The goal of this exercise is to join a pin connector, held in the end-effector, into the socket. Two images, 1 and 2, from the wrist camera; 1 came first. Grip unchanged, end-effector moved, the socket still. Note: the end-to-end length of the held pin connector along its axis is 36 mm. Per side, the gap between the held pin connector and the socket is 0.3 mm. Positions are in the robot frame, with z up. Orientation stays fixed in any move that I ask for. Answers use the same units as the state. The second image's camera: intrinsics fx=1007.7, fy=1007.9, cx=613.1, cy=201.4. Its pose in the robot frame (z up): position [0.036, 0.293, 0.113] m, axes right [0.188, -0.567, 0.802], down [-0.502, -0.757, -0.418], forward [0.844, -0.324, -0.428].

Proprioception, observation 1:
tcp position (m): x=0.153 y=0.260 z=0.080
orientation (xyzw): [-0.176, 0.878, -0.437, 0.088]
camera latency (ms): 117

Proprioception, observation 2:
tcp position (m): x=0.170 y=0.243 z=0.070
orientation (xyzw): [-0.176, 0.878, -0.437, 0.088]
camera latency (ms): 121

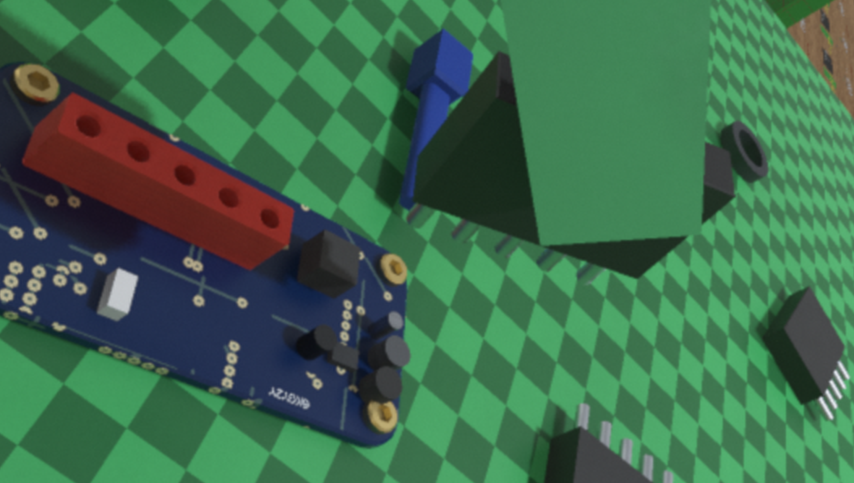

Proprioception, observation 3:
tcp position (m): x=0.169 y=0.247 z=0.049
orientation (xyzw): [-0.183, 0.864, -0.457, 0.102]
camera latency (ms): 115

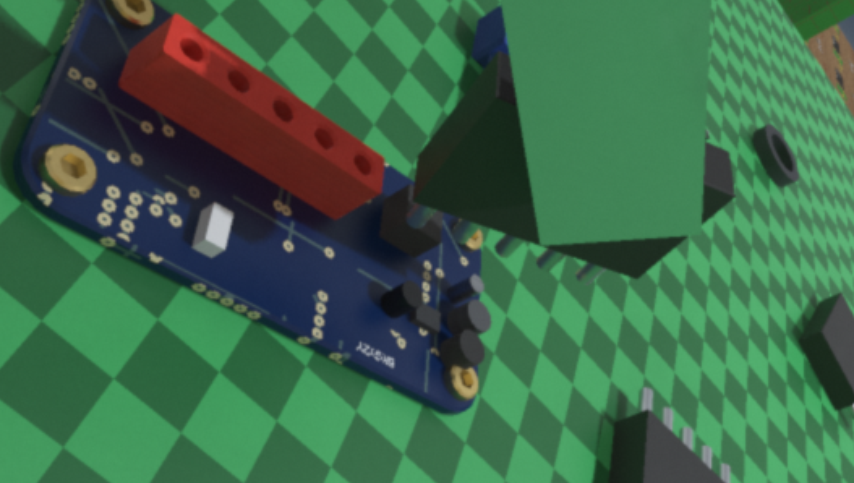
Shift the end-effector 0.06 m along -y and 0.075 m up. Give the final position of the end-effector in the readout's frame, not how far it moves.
x=0.169 y=0.187 z=0.124

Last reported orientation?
[-0.183, 0.864, -0.457, 0.102]
